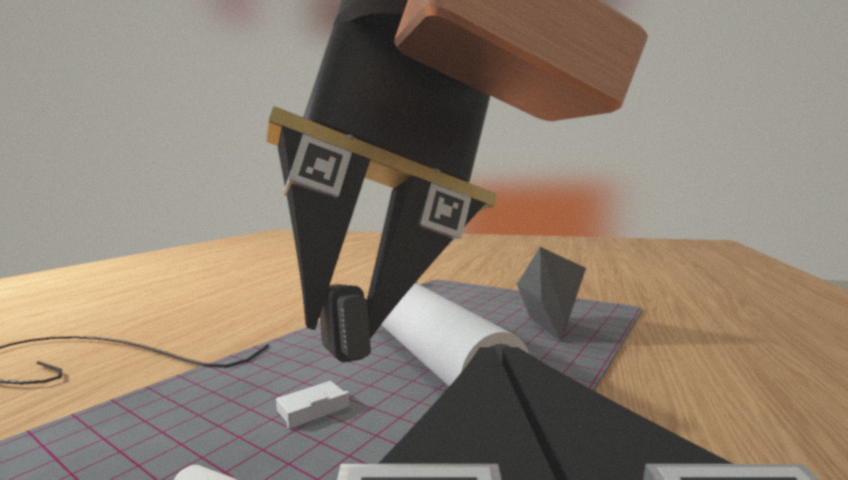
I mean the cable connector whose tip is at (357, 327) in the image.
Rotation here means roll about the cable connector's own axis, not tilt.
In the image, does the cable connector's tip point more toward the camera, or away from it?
Toward
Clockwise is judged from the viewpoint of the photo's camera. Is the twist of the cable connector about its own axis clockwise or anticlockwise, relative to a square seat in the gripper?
Anticlockwise
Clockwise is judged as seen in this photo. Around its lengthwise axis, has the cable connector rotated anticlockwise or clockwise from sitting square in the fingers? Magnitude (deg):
22 degrees anticlockwise
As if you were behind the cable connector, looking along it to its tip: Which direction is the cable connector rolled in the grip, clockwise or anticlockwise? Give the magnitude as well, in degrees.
22 degrees clockwise
